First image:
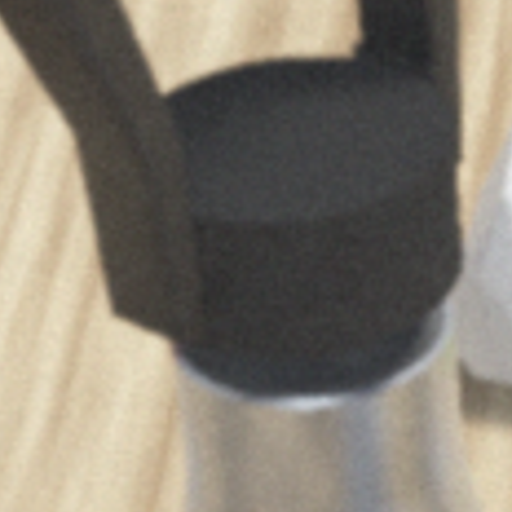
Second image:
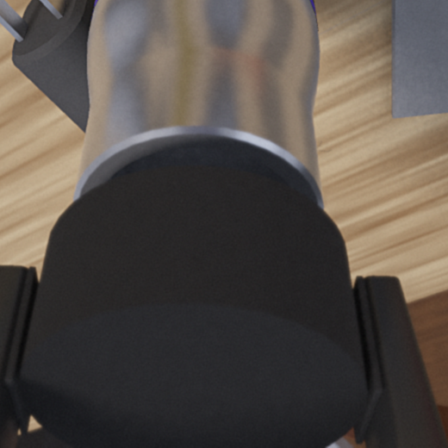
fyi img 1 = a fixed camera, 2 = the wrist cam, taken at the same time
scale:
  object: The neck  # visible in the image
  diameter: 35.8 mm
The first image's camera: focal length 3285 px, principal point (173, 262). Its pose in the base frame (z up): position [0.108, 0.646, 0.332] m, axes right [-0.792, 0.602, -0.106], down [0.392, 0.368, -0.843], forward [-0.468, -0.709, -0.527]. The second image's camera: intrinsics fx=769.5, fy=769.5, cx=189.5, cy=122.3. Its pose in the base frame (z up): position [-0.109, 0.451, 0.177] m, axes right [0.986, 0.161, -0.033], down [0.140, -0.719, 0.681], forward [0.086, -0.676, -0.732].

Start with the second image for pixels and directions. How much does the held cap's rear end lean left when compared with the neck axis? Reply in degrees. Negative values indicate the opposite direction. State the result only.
-0.1
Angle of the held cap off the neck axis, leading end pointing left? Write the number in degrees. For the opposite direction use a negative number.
+0.1
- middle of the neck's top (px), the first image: (310, 321)
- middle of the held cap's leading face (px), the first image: (301, 269)
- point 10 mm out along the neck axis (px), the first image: (303, 254)
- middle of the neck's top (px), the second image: (197, 220)
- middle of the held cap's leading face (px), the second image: (196, 267)
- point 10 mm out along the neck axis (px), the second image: (195, 278)
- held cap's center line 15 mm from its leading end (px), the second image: (193, 368)
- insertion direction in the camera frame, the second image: [0.03, -0.68, 0.73]
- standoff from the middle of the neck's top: 8 mm
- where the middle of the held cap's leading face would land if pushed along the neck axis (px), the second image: (197, 223)
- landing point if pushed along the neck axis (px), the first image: (307, 320)
